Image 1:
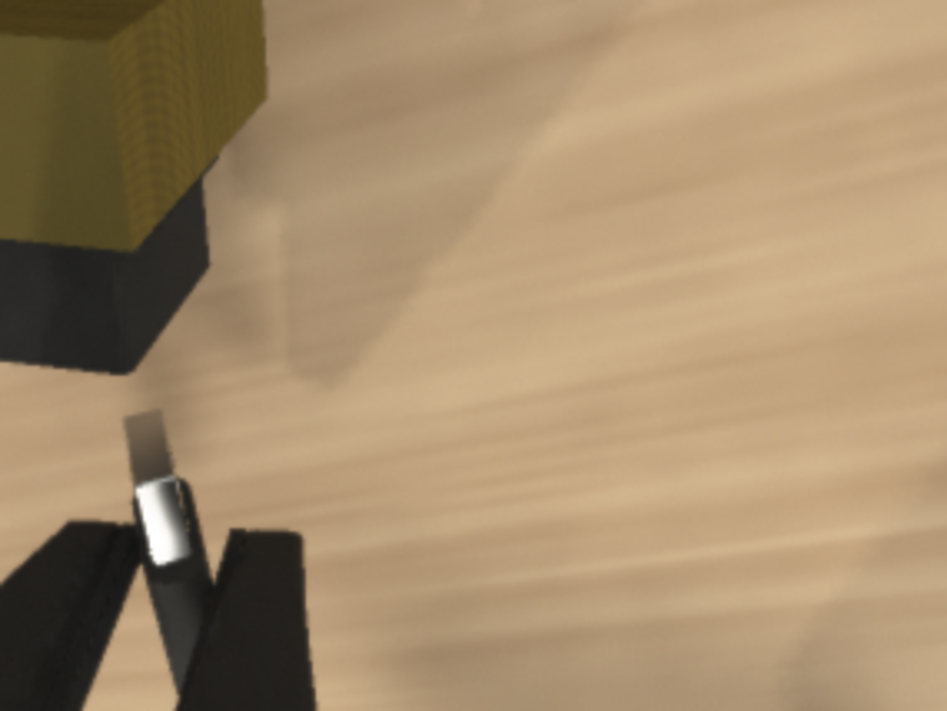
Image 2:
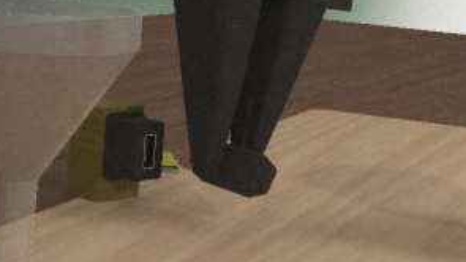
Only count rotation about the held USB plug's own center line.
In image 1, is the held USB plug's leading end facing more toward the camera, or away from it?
Toward
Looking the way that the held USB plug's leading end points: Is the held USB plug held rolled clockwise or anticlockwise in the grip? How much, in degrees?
Clockwise, 22.4°
